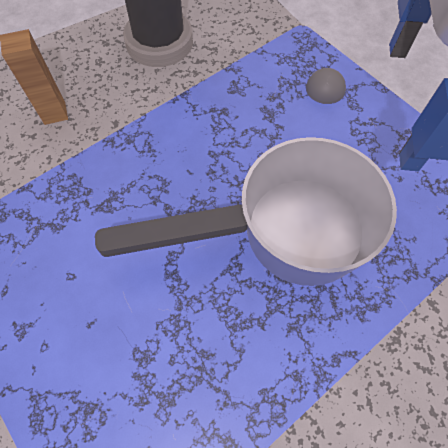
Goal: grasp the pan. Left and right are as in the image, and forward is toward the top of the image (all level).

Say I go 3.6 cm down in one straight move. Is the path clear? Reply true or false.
true
